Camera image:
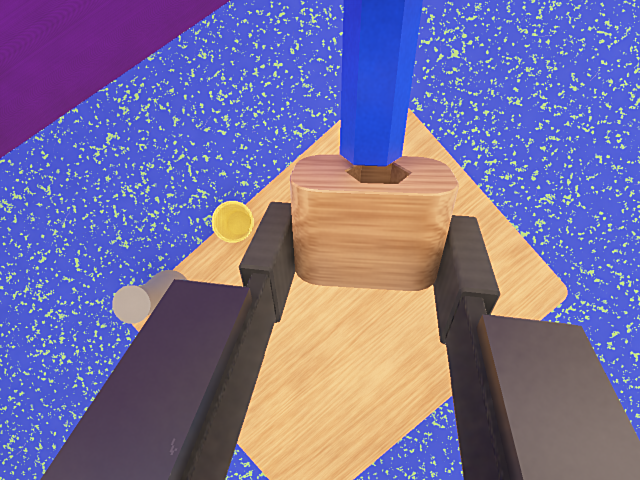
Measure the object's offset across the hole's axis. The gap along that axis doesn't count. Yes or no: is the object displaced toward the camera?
No
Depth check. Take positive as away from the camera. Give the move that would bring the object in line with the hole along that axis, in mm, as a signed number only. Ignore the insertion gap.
-1
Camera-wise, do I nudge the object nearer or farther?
nearer
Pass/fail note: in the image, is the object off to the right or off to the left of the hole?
Off to the left
